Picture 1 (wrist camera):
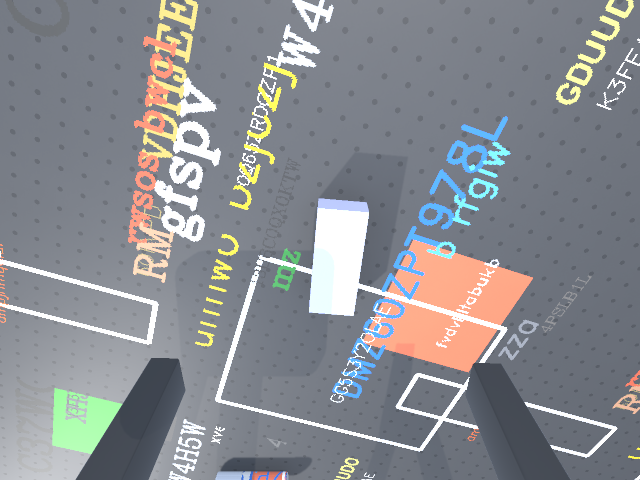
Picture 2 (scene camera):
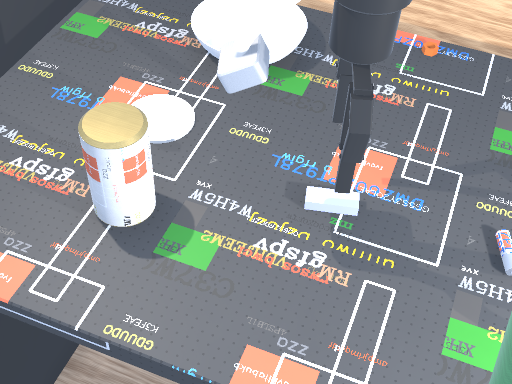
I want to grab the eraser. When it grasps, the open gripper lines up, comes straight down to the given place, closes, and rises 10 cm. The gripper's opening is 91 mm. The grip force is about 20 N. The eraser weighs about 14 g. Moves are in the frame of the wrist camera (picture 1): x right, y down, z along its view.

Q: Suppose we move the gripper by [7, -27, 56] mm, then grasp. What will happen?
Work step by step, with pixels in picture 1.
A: Open fingertips: [239, 274] and [436, 276]
Their height above the table: 22 mm
Way in: clear.
Between the pads: nothing. They close 9 mm short of it.
Answer: The fingers miss it, and close on air.

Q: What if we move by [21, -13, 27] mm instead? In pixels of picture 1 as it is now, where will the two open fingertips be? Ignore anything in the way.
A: [261, 317] and [496, 320]

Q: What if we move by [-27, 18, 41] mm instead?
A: [153, 384] and [368, 388]

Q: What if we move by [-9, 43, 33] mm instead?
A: [188, 454] and [414, 458]

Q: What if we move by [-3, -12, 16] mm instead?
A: [189, 326] and [442, 330]
